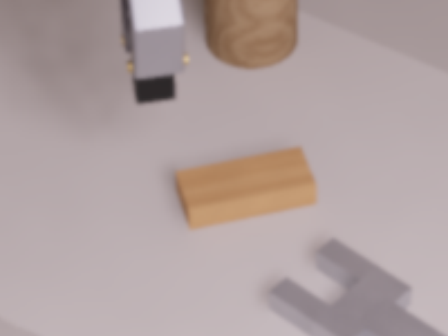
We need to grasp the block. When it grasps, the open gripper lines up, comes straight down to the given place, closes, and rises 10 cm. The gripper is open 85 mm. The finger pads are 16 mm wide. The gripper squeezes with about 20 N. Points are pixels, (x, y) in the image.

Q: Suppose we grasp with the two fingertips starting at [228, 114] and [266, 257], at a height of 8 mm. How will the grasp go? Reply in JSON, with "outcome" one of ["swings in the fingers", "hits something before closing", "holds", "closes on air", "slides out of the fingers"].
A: {"outcome": "holds"}
